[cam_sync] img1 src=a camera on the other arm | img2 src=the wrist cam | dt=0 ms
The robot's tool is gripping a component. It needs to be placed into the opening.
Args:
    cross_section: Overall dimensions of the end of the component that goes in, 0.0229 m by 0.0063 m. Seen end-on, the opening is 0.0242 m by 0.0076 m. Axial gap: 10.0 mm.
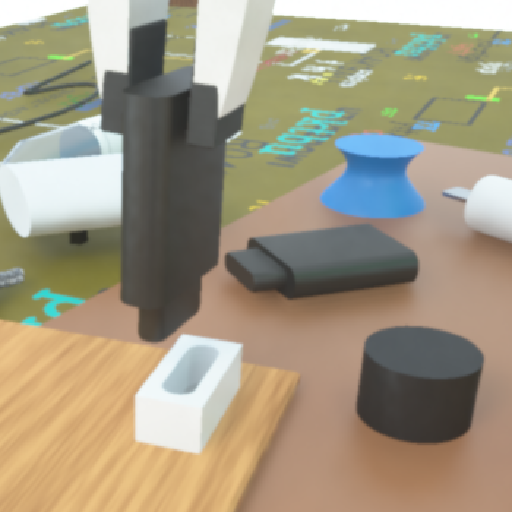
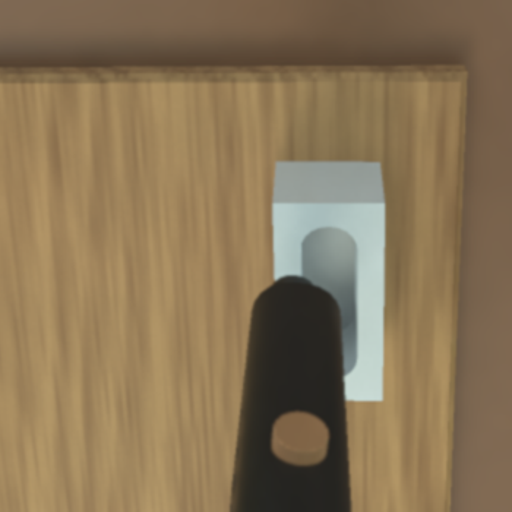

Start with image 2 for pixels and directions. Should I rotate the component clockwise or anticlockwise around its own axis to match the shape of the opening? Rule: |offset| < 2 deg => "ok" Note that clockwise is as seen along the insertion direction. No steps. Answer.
Anticlockwise

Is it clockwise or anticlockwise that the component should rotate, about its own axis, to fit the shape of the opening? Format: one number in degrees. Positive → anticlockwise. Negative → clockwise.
7

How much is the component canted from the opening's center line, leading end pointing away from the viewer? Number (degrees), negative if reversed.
1

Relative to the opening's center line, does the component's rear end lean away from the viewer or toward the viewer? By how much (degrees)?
1 deg toward

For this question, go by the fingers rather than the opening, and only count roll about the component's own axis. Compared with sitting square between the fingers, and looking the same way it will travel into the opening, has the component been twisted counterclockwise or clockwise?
clockwise

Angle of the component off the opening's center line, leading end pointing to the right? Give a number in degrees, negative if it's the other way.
-1

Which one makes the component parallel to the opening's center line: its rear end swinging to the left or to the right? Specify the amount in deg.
1 deg left
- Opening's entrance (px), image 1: (191, 368)
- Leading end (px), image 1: (169, 322)
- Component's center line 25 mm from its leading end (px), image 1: (174, 212)
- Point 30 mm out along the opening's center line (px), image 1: (196, 240)
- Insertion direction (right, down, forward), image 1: [0.00, 0.88, 0.48]
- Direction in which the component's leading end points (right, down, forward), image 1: [-0.02, 0.88, 0.48]
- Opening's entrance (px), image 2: (329, 305)
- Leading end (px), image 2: (286, 349)
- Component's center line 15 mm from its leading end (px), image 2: (283, 435)
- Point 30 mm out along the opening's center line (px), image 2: (332, 477)
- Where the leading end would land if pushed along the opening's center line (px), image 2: (288, 300)
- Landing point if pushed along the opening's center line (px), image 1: (169, 363)
